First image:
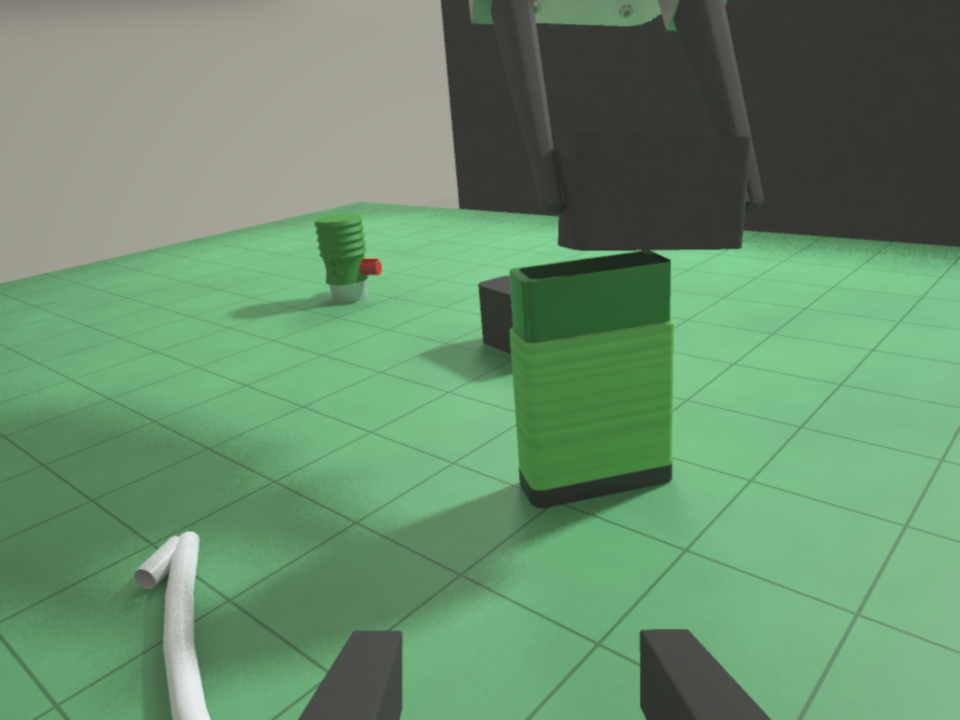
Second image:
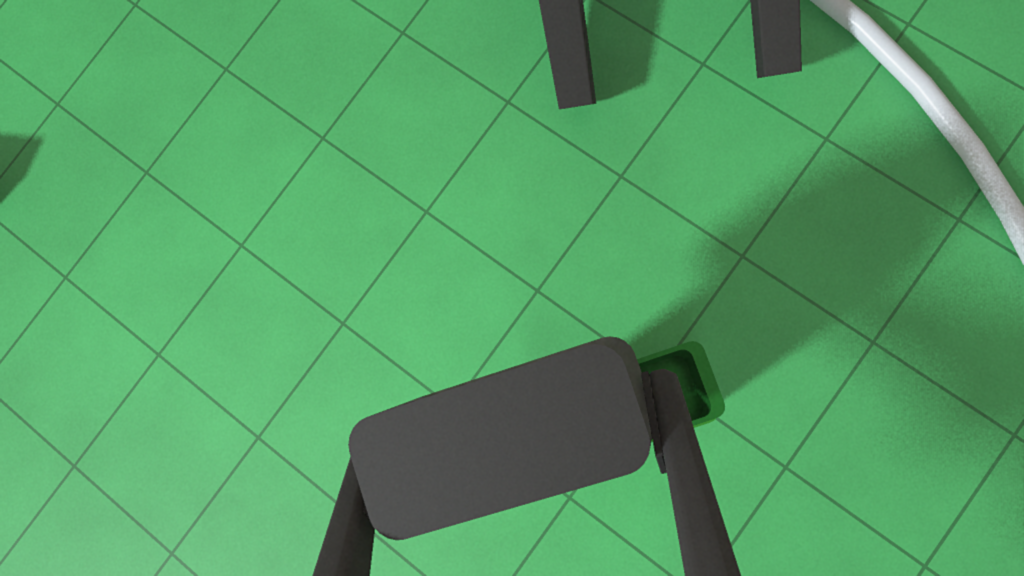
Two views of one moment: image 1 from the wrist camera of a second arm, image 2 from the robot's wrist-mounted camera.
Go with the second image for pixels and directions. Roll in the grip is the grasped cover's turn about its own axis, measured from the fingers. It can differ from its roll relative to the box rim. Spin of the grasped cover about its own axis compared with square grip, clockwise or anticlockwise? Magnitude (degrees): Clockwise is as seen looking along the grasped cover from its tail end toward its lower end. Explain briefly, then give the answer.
Across its lower end, its midline runs from [510, 367] to [543, 470]
Square in the fingers, that would run from [514, 366] to [538, 471]
So it's rolled about 5° anticlockwise
=> Anticlockwise, 5°

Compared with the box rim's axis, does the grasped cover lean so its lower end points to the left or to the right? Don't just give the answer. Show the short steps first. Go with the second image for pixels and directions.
Lower end at [526, 418]
20 mm back along its center line: [504, 435]
If it were straight, that would be at [513, 418]
The difference has a component of 8.5 px to the left
At about 5.84 px/mm, that's 8.5 / 5.84 = 1.5 mm
Its tail end leans asin(1.5 / 20) = 4° that way, so its lower end points to the right
=> Right

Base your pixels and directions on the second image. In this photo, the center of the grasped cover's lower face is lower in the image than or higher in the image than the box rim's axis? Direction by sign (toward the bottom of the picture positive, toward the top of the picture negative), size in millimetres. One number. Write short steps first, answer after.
Lower end at [526, 418], box rim at [610, 410]
Gap along the axis ≈ 3.7 mm
Pushed straight on, it lands at [528, 418]
Its miss has a component of 8.3 px toward the bottom of the picture
Scale that way ≈ 5.13 px/mm
Offset = 8.3 / 5.13 = 1.6 mm
=> 1.6

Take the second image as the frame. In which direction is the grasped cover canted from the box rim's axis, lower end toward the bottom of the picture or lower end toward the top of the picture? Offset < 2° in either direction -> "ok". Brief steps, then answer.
Lower end at [526, 418]
20 mm back along its center line: [504, 435]
If it were straight, that would be at [513, 418]
The difference has a component of 17.5 px toward the bottom of the picture
At about 5.99 px/mm, that's 17.5 / 5.99 = 2.9 mm
Its tail end leans asin(2.9 / 20) = 8° that way, so its lower end points toward the top of the picture
=> Up

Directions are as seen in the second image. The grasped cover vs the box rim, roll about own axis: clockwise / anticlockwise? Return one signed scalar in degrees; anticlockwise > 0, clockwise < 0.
-1
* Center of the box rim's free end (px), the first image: [589, 265]
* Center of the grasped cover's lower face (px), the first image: [648, 247]
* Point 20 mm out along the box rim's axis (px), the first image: [587, 191]
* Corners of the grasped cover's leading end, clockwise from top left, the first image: [553, 245], [709, 243], [749, 249], [578, 251]
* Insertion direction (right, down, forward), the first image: [0.08, 0.93, 0.36]
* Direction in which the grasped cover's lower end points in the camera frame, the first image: [-0.01, 0.97, 0.23]
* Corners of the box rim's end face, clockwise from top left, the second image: [496, 406], [700, 337], [728, 414], [520, 482]
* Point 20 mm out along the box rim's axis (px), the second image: [608, 408]
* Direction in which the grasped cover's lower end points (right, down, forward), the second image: [0.20, 0.02, 0.98]
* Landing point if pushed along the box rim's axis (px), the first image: [648, 260]

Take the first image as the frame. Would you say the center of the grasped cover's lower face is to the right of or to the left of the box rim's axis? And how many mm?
Right, 15.9 mm

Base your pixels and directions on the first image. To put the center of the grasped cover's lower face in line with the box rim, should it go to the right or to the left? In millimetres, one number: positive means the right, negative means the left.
-15.9
